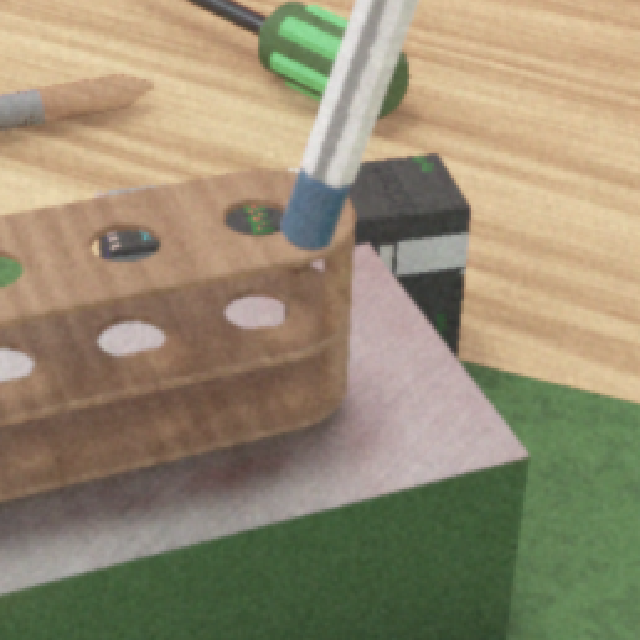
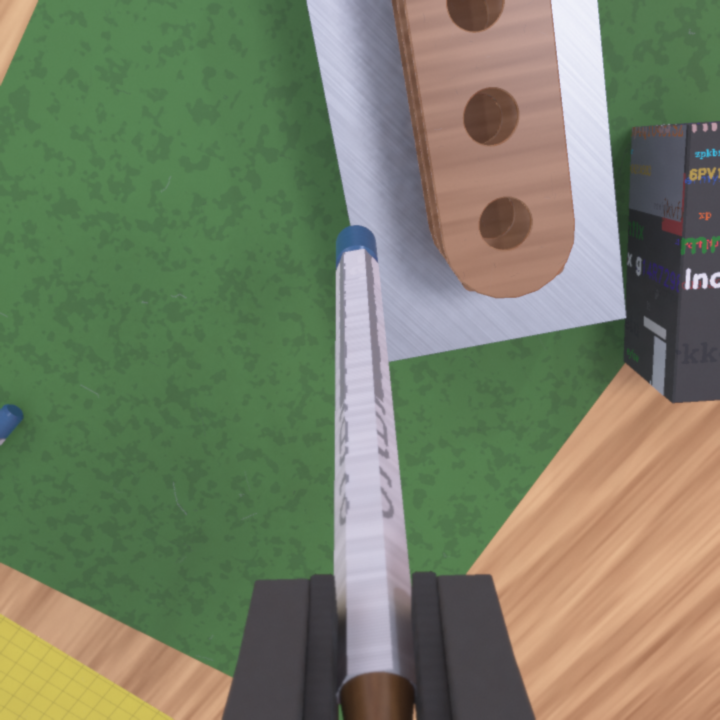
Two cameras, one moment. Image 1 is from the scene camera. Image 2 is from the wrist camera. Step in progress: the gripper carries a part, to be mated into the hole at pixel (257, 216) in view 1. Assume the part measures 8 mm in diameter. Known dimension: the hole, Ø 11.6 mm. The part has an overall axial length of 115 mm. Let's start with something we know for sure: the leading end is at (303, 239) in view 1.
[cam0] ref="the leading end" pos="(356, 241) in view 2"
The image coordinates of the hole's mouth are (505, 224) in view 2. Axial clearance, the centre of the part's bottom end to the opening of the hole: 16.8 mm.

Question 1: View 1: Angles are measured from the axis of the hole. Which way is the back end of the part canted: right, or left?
It's canted right.
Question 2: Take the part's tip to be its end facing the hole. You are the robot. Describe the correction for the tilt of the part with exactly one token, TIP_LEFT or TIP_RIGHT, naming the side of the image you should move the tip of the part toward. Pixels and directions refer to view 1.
TIP_RIGHT
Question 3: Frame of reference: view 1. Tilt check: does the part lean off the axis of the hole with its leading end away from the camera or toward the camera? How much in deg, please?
toward, 4°
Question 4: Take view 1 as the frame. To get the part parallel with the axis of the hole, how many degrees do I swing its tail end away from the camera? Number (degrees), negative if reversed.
-4
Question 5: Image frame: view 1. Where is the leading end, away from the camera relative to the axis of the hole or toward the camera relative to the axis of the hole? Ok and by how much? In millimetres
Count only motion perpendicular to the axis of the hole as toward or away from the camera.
toward, 32.2 mm
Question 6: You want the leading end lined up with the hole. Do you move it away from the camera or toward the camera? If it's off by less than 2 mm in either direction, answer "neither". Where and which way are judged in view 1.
away
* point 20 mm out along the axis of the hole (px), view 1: (257, 112)
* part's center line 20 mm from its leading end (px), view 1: (345, 121)
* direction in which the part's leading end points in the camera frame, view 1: [-0.30, 0.82, 0.49]
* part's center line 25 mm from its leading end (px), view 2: (358, 302)
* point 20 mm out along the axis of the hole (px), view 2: (524, 235)
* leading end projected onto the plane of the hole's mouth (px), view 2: (356, 231)
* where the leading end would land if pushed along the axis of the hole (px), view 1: (301, 330)
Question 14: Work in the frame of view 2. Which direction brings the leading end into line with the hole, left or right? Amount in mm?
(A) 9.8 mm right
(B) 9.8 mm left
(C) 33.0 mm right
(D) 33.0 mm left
C
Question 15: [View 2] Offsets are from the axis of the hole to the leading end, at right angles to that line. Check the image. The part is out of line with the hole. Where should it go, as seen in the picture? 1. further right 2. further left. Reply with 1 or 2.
1
